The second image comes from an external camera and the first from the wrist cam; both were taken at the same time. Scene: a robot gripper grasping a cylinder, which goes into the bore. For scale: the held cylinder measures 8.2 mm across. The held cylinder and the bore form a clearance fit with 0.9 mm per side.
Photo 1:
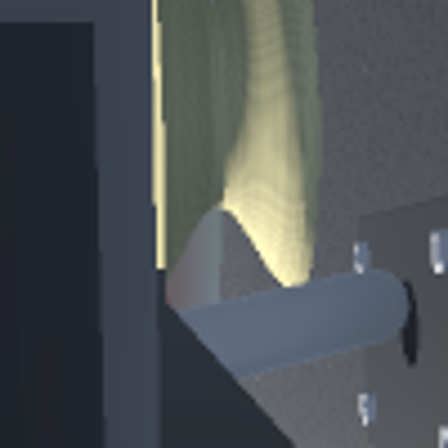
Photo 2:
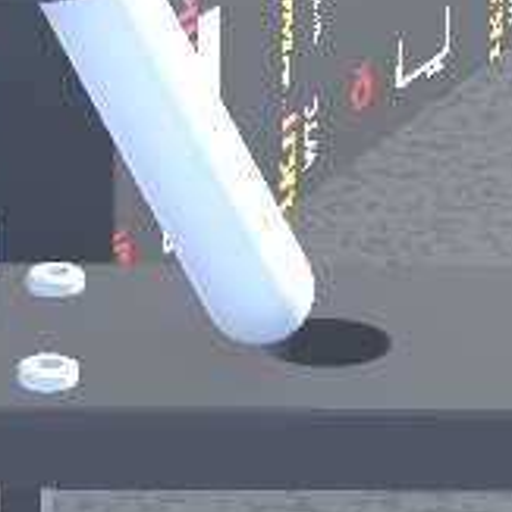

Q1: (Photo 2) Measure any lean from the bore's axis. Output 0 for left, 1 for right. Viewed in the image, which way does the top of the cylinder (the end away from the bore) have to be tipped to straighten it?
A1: 1
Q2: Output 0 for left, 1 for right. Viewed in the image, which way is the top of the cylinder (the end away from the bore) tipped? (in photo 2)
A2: 0
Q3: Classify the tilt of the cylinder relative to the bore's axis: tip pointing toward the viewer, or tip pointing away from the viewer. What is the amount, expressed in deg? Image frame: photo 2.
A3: Toward, 7.7°
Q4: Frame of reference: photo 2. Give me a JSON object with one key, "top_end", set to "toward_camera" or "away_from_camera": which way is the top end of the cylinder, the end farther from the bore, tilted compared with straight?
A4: {"top_end": "away_from_camera"}
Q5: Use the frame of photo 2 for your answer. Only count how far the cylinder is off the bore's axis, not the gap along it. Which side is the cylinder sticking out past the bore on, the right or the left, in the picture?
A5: left
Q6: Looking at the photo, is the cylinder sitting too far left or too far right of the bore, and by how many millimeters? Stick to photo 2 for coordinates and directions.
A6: Too far left, 3 mm
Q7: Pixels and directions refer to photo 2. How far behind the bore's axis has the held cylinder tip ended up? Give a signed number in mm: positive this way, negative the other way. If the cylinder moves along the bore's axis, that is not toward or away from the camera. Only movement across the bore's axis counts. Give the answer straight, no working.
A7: -3
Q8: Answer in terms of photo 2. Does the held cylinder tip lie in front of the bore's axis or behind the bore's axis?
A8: In front
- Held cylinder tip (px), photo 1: (399, 299)
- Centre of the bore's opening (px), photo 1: (408, 323)
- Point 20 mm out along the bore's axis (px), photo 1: (233, 332)
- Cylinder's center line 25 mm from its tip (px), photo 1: (214, 344)
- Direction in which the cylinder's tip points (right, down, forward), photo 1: [0.80, -0.13, 0.58]
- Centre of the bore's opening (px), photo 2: (324, 342)
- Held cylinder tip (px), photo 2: (283, 335)
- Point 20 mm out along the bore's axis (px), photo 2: (330, 85)
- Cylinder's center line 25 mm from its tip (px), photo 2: (122, 37)
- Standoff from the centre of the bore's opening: 2 mm
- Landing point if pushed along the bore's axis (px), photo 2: (283, 356)
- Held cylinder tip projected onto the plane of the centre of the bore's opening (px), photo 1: (413, 298)
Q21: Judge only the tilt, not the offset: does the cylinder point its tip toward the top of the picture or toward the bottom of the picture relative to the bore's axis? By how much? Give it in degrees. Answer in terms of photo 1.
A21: Up, 8.6°
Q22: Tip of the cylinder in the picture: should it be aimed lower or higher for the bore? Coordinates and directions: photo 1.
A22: lower
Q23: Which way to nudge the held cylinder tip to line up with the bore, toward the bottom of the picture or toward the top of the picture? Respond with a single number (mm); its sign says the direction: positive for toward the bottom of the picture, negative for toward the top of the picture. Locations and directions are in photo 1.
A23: 3
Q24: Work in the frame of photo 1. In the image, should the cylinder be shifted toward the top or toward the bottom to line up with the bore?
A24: Toward the bottom
